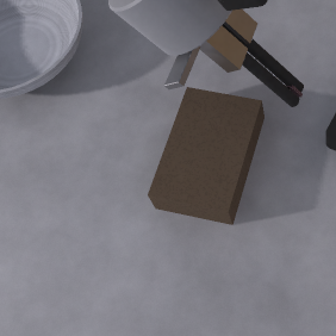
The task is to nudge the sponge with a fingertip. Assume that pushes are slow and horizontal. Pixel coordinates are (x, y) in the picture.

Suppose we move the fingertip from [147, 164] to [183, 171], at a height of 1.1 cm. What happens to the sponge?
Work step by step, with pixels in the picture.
In the picture, it goes mostly right.
The center of mass is at [209, 154].
The push's line passes below the center of mass.
Pushing right, below the center of mass, turns it counterclockwise.
Answer: It slides, and turns counterclockwise by about 10° (seen from above).
